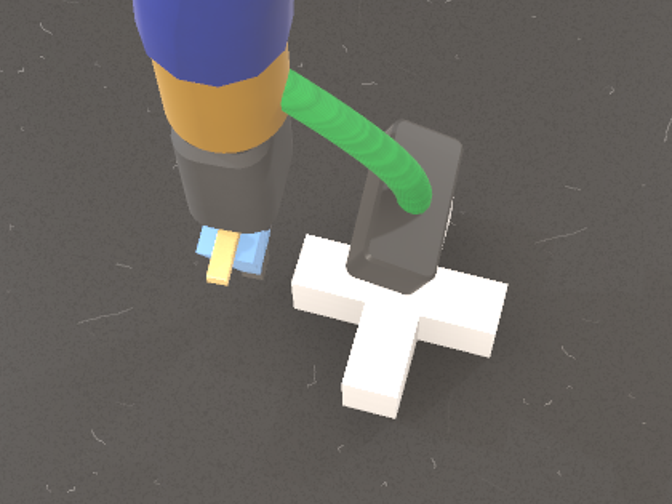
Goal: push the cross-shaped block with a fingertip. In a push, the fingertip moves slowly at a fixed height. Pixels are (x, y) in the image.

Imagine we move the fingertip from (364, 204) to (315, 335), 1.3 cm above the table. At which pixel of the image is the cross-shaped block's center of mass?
(398, 296)

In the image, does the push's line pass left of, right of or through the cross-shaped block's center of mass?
Left of it

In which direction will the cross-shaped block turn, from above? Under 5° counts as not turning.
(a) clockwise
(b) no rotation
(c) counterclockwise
c
